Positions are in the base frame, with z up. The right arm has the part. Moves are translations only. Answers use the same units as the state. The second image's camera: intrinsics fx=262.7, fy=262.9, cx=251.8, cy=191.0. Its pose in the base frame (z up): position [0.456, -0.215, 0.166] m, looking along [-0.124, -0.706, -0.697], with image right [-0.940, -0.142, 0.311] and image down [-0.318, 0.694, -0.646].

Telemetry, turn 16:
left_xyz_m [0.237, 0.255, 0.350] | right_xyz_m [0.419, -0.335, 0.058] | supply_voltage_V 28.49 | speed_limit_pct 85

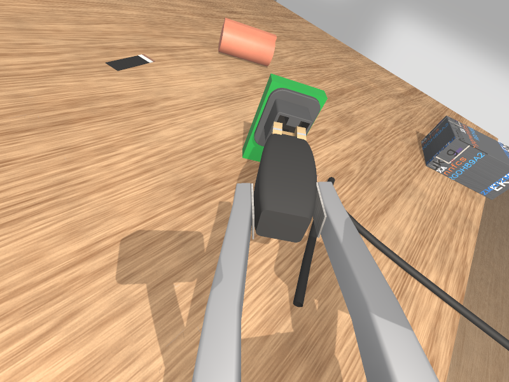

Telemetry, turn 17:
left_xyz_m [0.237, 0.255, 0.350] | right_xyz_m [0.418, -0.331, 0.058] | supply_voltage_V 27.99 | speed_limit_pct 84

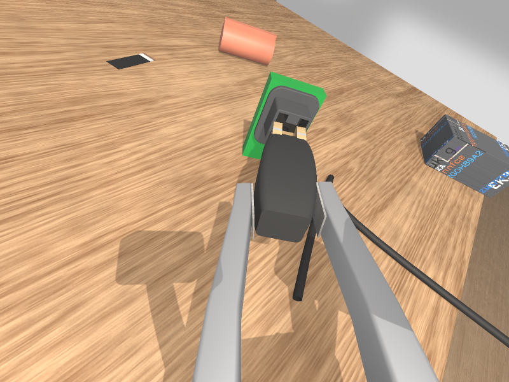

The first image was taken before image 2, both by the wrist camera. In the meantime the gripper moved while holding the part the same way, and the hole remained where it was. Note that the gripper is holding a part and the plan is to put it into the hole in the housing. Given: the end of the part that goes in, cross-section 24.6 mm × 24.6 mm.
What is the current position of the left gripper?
[0.237, 0.255, 0.350]
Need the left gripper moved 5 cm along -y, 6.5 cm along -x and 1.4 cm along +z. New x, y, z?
[0.172, 0.205, 0.364]
